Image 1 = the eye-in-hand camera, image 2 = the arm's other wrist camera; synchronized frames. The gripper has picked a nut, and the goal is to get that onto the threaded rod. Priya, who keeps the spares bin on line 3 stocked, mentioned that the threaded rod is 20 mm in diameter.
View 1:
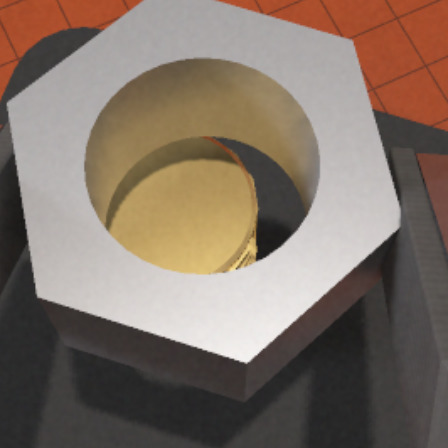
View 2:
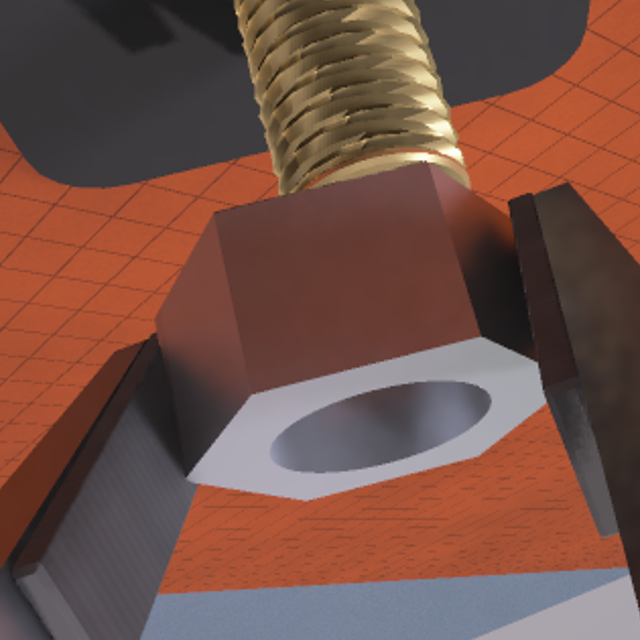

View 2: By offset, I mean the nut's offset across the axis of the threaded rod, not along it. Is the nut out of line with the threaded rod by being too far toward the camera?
Yes
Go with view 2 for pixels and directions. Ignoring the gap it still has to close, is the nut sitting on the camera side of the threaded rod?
Yes
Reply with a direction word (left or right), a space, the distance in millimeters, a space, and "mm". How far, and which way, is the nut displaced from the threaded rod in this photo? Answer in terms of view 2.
left 5.5 mm
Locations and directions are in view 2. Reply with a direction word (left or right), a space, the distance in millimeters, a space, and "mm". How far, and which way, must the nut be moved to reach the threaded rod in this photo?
right 5.5 mm
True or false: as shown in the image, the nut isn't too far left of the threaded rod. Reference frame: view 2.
False
